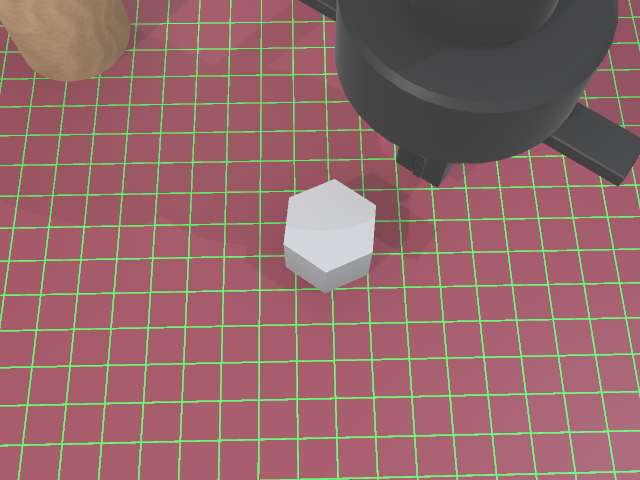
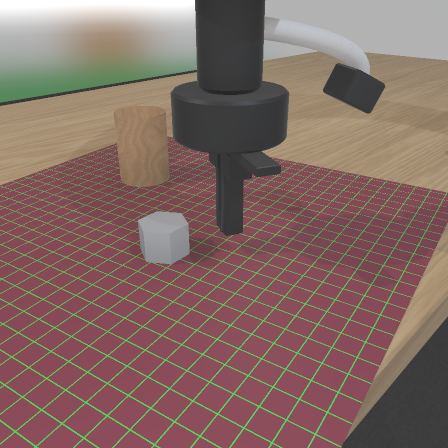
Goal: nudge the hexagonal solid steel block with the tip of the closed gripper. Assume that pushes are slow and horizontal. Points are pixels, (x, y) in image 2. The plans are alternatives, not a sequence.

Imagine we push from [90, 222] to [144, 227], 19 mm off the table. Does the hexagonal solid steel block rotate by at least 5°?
No.

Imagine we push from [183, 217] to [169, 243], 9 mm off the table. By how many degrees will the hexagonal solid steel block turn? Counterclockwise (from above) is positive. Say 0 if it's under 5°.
-38

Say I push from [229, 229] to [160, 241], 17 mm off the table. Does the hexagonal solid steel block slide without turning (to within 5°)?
No.

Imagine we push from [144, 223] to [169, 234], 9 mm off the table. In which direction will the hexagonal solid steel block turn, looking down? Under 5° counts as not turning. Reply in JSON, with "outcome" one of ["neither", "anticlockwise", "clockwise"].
{"outcome": "clockwise"}

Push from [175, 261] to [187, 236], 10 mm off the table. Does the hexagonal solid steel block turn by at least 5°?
Yes

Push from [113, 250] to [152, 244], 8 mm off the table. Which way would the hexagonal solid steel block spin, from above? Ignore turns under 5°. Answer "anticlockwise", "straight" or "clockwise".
straight
